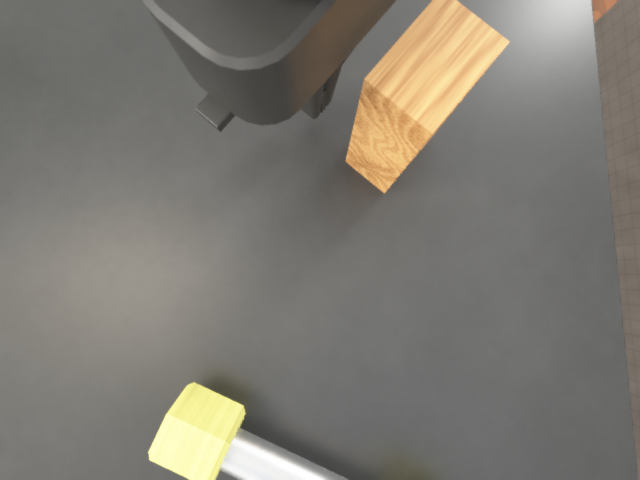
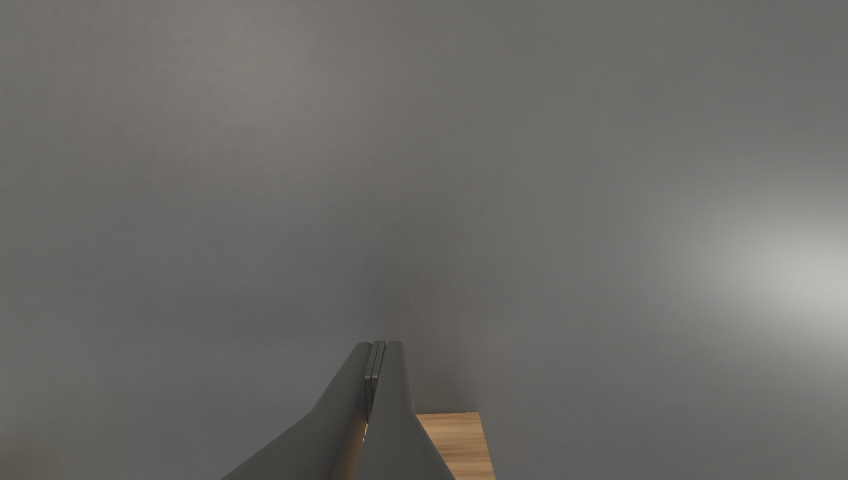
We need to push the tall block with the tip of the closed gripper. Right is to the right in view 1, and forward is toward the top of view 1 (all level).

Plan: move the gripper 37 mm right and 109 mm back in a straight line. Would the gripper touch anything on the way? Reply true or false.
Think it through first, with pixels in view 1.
Path of the gripper's tip: (314, 103) to (373, 274)
Height above the table: 21 mm to 21 mm
After 16 mm, a finger hits the tall block at (382, 62).
Answer: true
